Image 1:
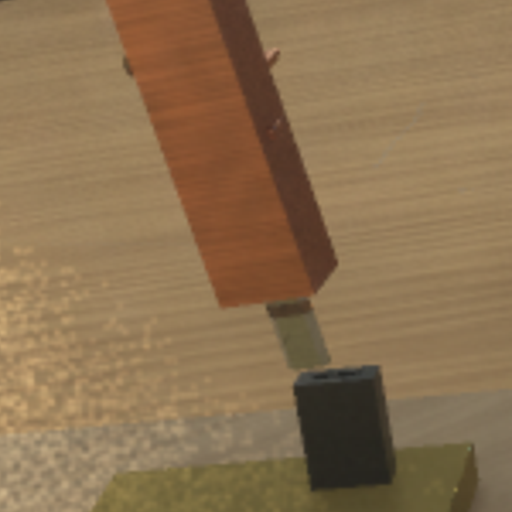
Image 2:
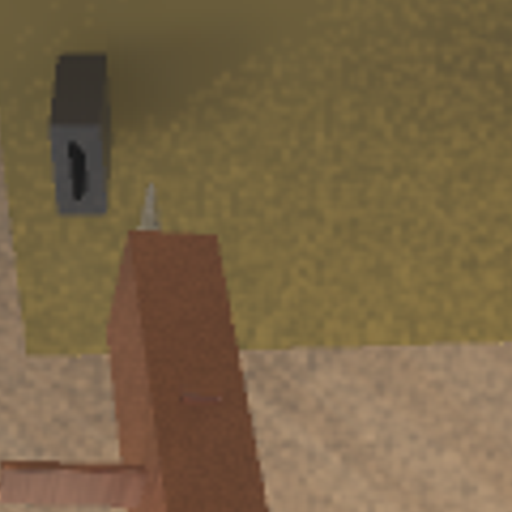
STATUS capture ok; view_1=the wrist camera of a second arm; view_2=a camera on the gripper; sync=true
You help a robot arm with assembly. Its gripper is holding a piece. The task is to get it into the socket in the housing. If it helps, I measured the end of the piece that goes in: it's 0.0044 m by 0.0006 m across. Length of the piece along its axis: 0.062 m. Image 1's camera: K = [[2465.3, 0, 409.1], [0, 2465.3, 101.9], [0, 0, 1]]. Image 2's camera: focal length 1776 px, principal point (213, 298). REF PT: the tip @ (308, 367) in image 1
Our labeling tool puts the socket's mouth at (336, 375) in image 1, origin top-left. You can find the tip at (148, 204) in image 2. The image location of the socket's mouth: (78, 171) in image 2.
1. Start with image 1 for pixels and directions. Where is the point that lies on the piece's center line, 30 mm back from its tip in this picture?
(197, 58)

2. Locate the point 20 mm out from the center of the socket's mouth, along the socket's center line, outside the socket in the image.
(300, 163)

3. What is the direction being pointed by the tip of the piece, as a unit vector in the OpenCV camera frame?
[0.30, 0.90, 0.31]

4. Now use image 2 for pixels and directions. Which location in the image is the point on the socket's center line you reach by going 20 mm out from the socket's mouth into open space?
(61, 347)

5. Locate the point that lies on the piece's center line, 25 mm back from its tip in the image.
(189, 480)

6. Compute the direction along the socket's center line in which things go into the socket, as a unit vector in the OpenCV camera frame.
[-0.01, -0.60, 0.80]

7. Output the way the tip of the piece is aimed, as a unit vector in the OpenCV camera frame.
[-0.12, -0.70, 0.71]

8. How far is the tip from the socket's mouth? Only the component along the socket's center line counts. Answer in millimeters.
2.8 mm

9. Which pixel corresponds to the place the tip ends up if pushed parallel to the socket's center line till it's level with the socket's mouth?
(149, 182)

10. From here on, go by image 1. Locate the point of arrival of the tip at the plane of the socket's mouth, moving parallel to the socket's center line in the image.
(314, 396)

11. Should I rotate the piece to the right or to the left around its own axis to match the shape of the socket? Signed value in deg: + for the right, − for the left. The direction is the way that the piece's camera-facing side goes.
13

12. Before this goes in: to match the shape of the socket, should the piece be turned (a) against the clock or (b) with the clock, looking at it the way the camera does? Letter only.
a

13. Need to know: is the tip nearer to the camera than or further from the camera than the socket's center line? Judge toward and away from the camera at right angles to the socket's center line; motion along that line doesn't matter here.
Nearer

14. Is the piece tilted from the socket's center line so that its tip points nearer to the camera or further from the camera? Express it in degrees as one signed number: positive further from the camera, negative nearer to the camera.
4

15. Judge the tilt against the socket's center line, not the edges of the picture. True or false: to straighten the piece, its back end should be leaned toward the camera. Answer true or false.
false

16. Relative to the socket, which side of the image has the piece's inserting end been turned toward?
Right

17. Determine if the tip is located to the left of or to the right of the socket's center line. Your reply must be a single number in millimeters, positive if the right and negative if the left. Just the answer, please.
-2.3

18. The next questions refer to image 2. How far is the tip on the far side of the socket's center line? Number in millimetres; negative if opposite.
0.5
